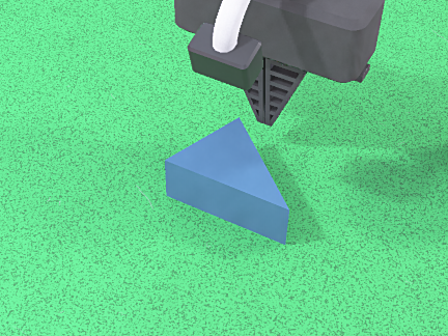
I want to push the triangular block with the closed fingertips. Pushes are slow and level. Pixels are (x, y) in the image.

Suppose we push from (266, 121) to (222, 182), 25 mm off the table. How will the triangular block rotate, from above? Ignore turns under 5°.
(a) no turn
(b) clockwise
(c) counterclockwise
c
